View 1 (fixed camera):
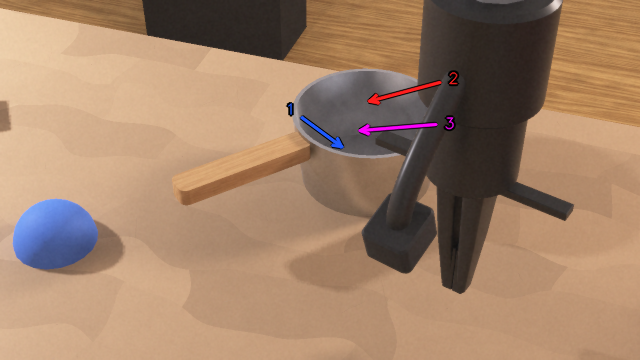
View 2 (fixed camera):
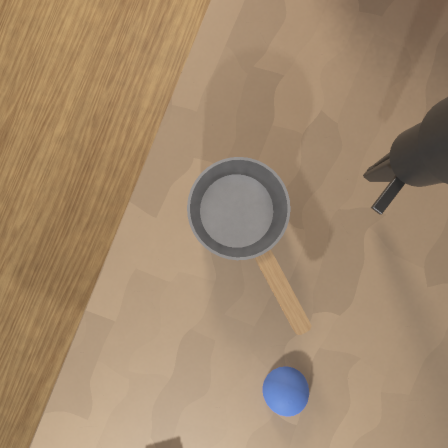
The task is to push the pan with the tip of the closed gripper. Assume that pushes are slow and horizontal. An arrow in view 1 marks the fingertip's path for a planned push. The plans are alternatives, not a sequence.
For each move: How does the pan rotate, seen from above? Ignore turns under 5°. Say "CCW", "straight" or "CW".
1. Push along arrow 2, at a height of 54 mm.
CCW
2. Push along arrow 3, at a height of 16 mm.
CCW
